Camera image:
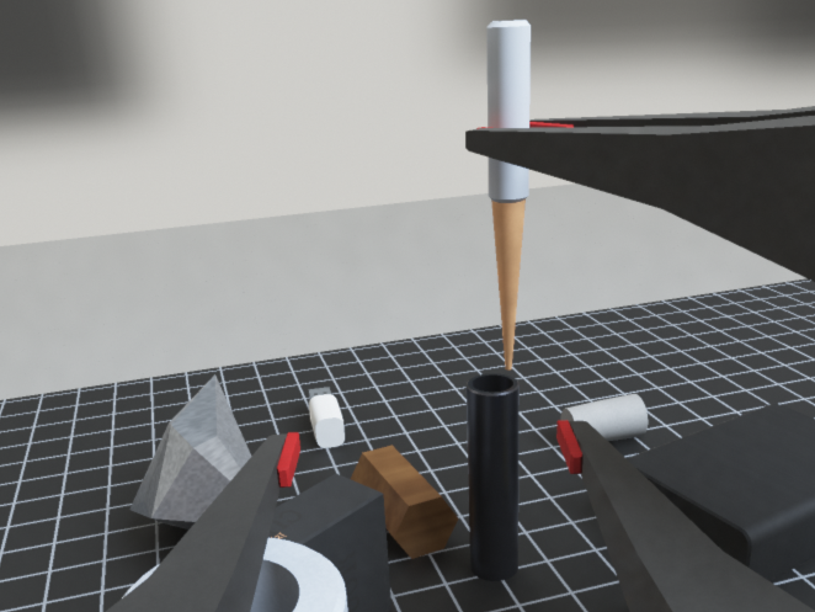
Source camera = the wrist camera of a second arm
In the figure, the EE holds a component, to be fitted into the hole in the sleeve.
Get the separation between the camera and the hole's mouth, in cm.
20.9 cm

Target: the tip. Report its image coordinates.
(508, 368)

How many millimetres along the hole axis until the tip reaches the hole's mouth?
2 mm

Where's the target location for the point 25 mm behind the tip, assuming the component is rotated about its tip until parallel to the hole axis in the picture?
(508, 272)

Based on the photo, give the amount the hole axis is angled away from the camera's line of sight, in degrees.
66.0

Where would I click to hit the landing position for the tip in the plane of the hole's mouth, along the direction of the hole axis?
(508, 375)

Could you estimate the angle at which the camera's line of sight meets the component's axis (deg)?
67.0

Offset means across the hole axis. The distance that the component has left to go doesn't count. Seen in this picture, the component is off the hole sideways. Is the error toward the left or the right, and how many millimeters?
Toward the right, 4 mm

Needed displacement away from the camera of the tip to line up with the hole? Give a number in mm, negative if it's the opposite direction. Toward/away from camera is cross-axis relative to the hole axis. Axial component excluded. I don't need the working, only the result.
-5

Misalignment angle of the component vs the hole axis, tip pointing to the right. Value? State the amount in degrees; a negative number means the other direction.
0.0

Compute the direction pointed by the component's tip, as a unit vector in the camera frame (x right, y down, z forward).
[0.05, 0.91, 0.41]

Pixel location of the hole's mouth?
(492, 383)
